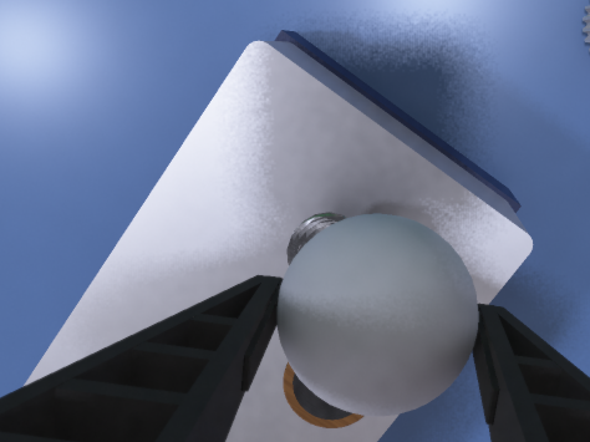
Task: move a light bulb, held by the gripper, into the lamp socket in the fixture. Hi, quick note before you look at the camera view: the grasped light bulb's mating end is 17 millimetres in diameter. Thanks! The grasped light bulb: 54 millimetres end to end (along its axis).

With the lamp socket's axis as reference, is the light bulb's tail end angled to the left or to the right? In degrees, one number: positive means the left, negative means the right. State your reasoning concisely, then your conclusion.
Leading end at (324, 249)
50 mm back along its center line: (401, 343)
If it were straight, that would be at (292, 333)
The difference has a component of 109.1 px to the right
At about 6.6 px/mm, that's 109.1 / 6.6 = 16.5 mm
Its tail end leans asin(16.5 / 50) = 19° that way, so its leading end points to the left
=> -19

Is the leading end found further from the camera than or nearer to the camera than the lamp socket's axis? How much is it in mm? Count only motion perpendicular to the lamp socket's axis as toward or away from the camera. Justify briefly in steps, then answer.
Leading end at (324, 249), lamp socket at (330, 385)
Gap along the axis ≈ 14.2 mm
Pushed straight in, it lands at (330, 234)
Its miss has a component of 145.6 px nearer to the camera
Scale that way ≈ 4.05 px/mm
Offset = 145.6 / 4.05 = 36.0 mm
=> 36.0 mm nearer

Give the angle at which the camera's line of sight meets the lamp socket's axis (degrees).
25

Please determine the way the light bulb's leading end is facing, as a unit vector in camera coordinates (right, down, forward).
[-0.27, -0.28, 0.92]
